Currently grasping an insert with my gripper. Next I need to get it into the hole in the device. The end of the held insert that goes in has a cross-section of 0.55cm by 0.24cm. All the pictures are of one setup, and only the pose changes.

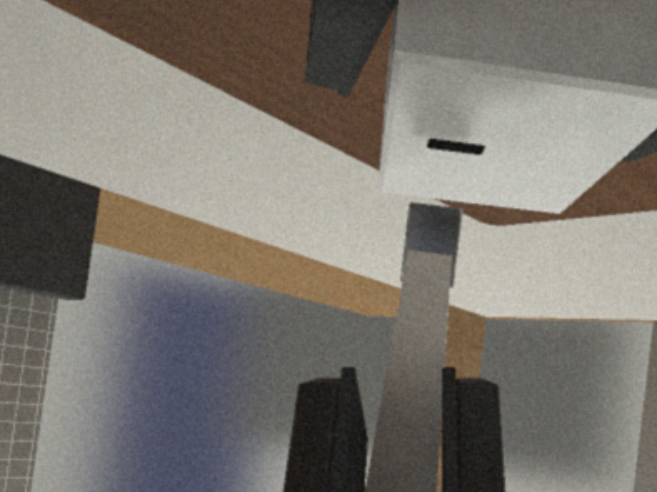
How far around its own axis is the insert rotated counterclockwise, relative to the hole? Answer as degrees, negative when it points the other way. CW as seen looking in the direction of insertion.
+8
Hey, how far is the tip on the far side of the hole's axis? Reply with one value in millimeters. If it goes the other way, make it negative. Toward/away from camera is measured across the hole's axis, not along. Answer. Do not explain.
+1
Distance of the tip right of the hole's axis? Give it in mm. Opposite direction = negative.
-1
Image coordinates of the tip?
[436, 207]

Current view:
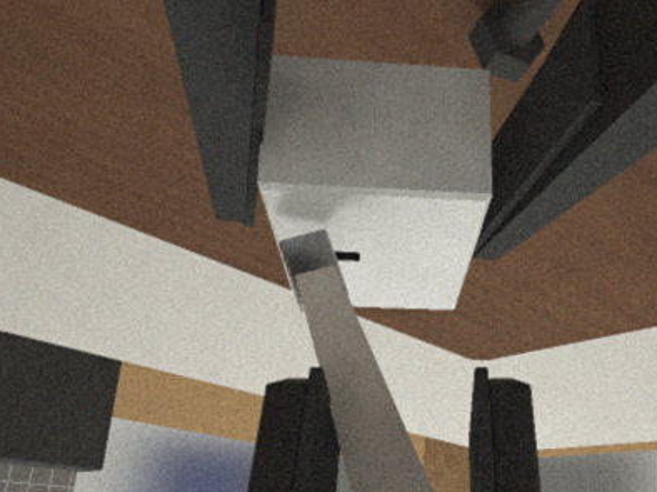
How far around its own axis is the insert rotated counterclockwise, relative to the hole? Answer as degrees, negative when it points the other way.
-1
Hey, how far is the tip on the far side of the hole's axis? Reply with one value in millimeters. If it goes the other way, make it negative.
-8
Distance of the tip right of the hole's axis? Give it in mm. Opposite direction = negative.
-4
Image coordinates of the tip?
[303, 239]

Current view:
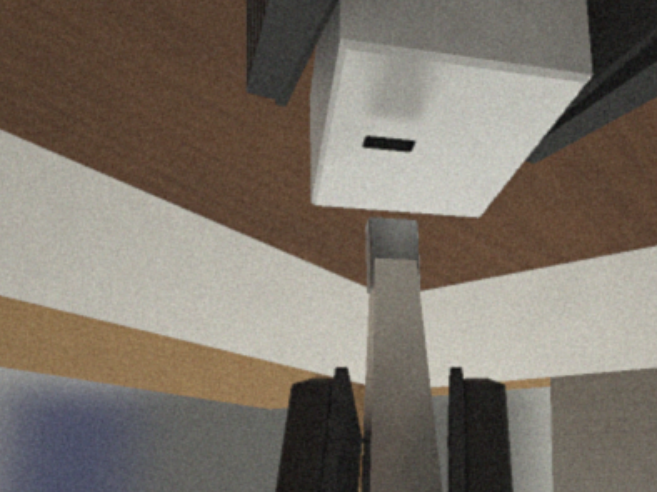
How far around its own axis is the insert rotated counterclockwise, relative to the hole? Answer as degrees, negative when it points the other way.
0
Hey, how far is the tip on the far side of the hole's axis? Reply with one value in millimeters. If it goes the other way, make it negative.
0
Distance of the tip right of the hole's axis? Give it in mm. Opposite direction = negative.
0
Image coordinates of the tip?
[391, 223]

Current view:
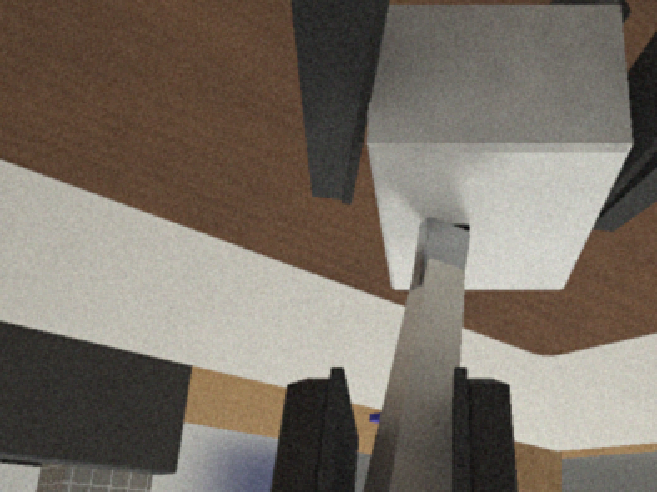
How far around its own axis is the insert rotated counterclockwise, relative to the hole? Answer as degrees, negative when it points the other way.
-31
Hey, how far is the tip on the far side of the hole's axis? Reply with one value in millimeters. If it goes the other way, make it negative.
-2
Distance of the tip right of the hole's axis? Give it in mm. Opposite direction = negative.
0
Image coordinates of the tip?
[445, 227]

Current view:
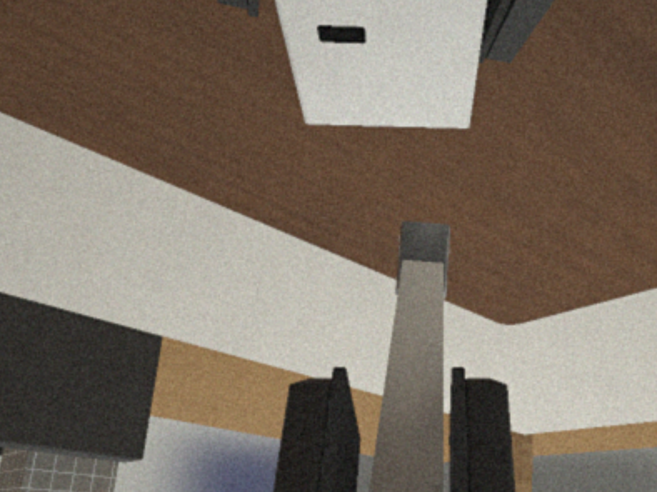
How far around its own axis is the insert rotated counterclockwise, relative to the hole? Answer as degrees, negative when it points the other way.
-1
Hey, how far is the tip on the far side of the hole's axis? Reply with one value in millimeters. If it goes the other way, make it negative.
-1
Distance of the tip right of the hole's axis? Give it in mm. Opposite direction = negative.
+10
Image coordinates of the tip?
[425, 227]

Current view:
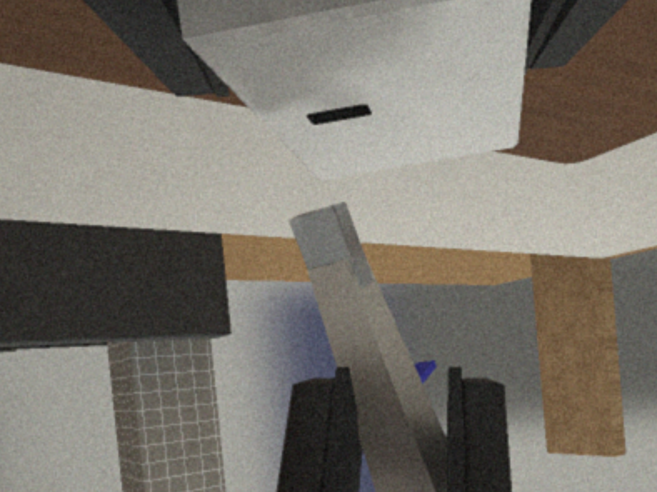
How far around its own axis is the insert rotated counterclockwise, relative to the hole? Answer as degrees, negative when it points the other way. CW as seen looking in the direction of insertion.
+22
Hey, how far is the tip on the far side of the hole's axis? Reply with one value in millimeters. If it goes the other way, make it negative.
+1
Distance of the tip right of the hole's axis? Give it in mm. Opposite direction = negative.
-3
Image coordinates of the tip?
[316, 210]

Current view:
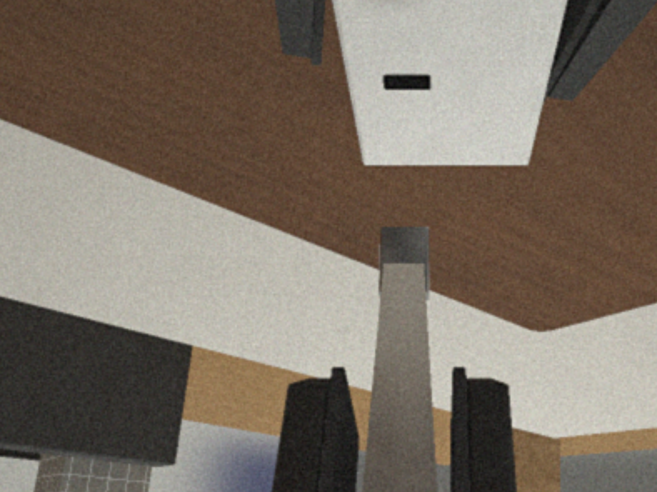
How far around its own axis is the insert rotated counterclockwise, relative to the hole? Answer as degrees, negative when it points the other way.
0
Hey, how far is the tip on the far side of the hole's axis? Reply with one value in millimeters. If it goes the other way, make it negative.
0
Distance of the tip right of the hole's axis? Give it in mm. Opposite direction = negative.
0
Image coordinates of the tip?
[405, 231]

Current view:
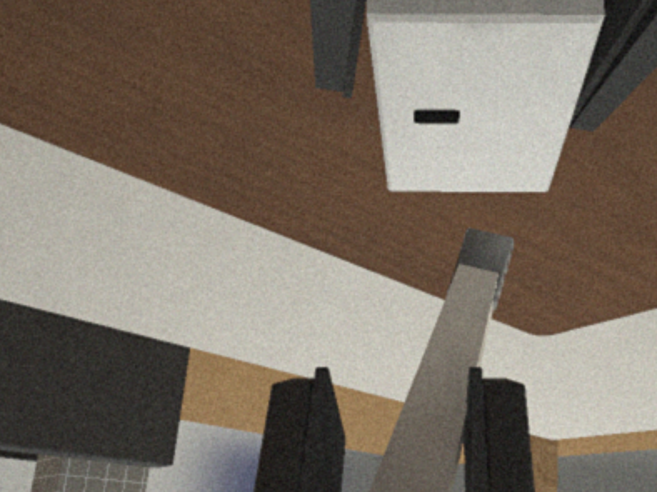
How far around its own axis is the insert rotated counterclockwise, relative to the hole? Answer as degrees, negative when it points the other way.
+5
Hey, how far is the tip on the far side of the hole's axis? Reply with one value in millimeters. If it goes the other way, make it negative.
-3
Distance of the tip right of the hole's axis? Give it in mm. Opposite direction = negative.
+6
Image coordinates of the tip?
[490, 237]
